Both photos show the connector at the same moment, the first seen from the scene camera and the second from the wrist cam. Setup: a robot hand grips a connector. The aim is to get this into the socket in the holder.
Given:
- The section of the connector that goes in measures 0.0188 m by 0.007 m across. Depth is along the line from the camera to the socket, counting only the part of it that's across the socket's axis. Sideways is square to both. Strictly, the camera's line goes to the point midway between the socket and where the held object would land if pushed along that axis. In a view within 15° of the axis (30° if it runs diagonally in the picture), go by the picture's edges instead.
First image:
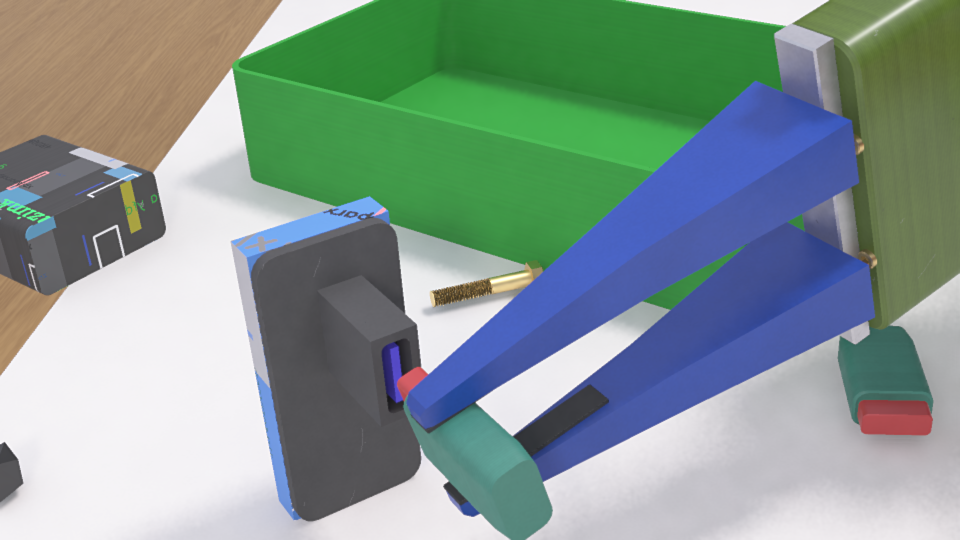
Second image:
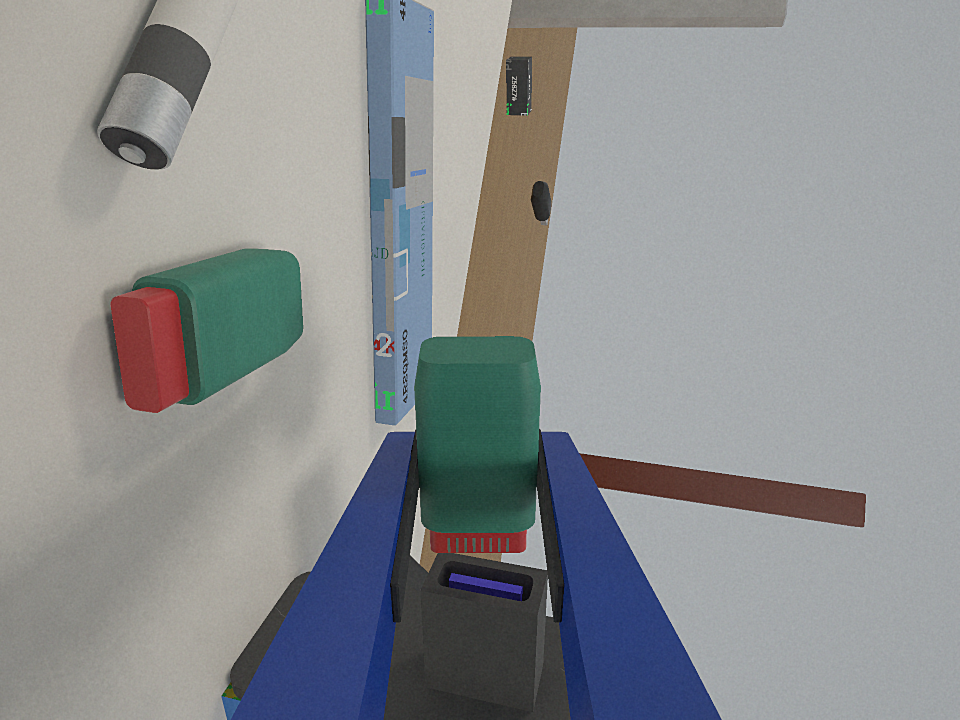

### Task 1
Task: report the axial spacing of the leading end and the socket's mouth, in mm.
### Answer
9.8
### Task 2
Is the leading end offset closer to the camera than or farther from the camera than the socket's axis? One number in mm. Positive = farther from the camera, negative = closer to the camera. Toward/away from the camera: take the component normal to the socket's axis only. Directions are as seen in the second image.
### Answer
0.3
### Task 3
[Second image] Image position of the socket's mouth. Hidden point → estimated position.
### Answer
(485, 580)
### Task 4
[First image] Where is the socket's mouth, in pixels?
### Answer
(398, 376)
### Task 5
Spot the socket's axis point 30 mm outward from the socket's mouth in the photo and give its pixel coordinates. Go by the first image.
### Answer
(465, 441)
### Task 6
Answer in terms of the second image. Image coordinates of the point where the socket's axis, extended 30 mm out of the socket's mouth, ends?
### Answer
(485, 458)
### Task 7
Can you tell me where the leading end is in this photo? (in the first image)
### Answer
(420, 401)
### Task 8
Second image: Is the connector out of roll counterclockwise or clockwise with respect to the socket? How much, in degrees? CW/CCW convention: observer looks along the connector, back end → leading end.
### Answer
15° counterclockwise
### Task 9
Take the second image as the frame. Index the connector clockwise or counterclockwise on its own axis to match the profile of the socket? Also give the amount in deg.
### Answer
15° clockwise
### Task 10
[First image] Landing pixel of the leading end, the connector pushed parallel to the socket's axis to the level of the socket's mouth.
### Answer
(399, 381)
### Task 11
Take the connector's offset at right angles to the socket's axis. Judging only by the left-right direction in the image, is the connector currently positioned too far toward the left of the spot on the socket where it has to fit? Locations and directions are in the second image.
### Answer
Yes
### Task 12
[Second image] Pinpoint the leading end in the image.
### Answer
(478, 541)
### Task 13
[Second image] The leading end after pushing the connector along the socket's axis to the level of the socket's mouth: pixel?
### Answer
(478, 579)
